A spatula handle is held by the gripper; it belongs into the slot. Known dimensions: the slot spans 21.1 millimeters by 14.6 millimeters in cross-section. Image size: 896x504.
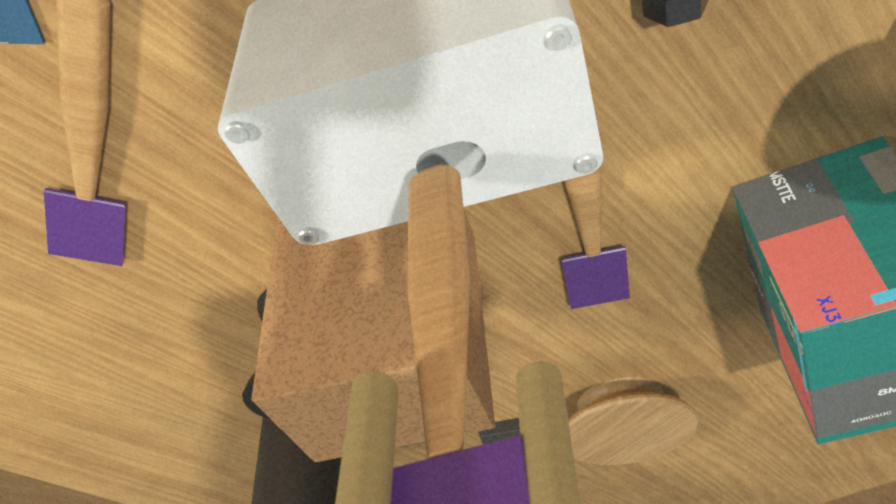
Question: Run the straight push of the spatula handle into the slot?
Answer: Not yet. Tilt the spatula handle's tail end 9 degrees to the far side, pivoting on its leading end. Roll it 3 degrees clockwise, as seen from its tail end. Shift the spatula handle 5 mm right. Then guide it straight in.
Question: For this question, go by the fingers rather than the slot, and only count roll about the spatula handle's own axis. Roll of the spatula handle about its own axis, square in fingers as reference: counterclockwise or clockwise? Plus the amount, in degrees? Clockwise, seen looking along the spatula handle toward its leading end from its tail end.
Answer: counterclockwise, 15 degrees
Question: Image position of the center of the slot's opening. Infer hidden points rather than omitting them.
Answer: (450, 163)
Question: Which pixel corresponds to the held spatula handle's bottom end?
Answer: (434, 174)
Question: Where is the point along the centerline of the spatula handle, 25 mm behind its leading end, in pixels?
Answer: (436, 227)
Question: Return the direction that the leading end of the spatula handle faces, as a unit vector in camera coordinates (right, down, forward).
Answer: [-0.04, -0.64, 0.77]
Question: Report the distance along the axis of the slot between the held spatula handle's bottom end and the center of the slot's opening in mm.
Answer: 6 mm
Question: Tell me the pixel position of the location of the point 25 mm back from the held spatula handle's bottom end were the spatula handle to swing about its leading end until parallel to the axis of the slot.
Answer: (438, 237)
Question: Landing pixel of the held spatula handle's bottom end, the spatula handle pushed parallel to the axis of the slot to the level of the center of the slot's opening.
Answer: (433, 160)
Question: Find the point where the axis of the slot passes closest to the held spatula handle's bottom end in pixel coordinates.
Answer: (452, 176)
